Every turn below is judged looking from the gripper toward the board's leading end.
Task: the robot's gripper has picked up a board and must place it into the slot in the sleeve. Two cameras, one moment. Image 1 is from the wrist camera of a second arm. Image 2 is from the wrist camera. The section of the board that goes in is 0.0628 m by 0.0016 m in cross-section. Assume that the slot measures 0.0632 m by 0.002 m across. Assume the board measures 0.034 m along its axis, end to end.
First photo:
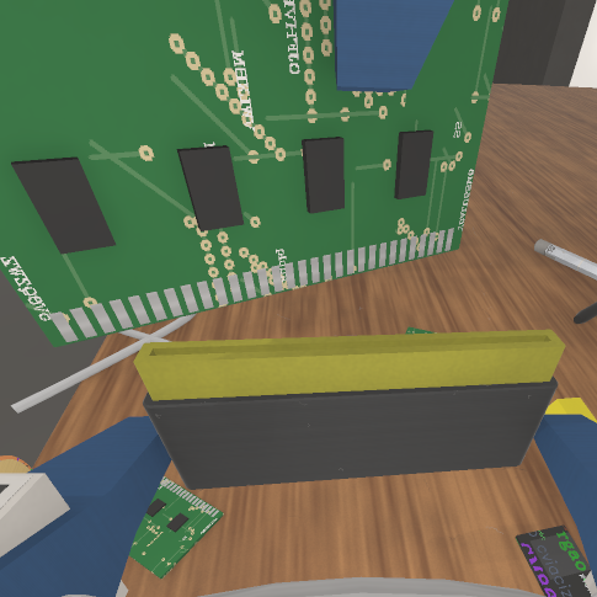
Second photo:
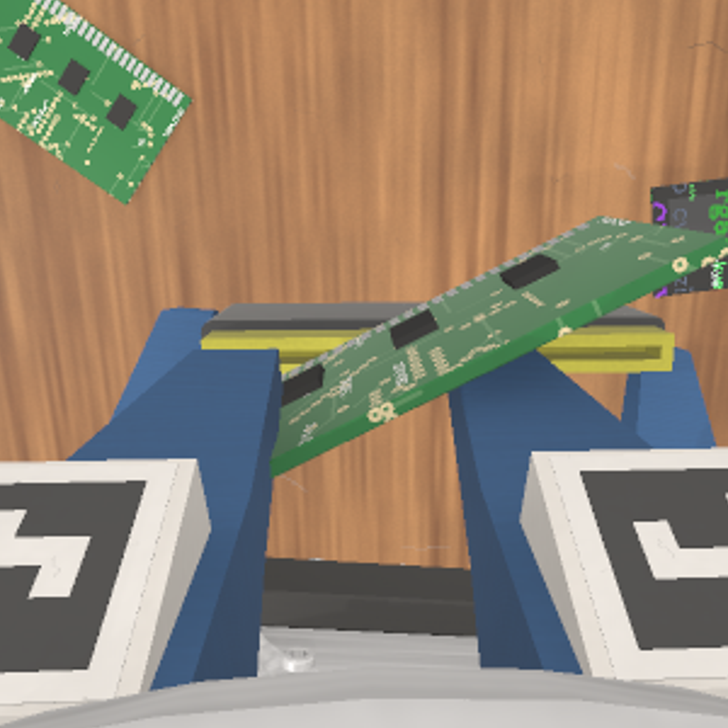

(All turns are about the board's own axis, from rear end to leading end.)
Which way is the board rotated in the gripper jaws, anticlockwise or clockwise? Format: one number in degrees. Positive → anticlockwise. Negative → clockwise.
26.3
